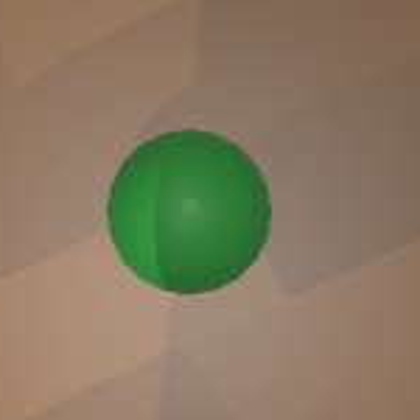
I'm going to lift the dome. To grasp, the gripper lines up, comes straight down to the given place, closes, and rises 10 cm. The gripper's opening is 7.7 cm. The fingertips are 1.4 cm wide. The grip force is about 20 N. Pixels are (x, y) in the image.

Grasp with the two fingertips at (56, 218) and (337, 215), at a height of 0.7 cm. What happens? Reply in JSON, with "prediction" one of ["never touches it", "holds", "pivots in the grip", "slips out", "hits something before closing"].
{"prediction": "holds"}
